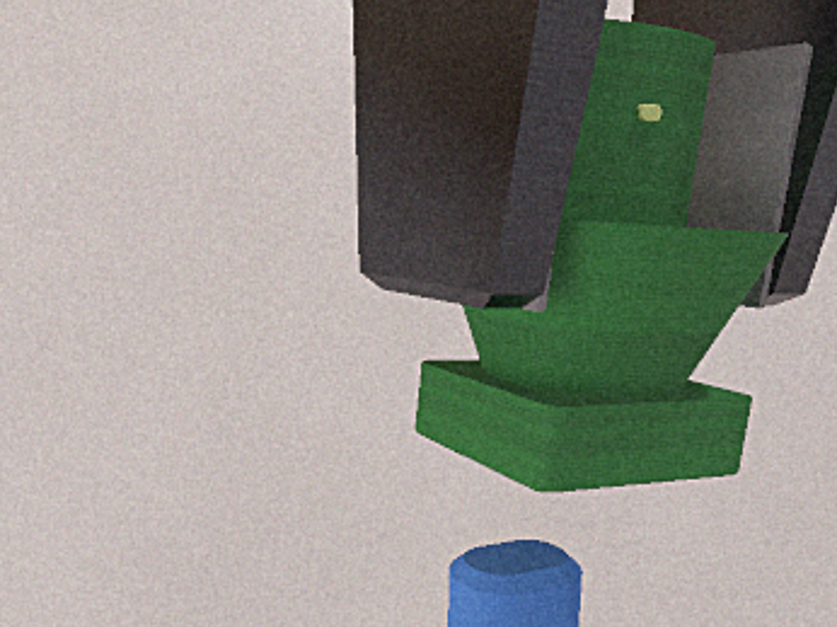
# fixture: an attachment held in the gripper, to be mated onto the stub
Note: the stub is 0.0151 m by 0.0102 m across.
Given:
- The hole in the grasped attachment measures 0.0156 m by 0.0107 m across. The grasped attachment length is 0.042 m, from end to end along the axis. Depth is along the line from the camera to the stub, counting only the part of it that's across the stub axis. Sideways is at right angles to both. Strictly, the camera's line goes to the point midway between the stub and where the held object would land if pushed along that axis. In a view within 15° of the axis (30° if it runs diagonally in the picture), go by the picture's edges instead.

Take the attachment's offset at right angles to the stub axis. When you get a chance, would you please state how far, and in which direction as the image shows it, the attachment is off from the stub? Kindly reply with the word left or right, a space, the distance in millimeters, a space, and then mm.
right 4.8 mm
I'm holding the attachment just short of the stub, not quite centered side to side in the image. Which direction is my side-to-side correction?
Leftward.
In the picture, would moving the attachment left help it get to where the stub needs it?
Yes
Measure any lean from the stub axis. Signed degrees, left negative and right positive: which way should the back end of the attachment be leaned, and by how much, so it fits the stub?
-4°
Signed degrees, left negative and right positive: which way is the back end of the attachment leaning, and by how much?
+4°
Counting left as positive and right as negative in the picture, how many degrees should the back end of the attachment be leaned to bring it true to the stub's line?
4°
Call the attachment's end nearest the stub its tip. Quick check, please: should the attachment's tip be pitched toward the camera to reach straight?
No
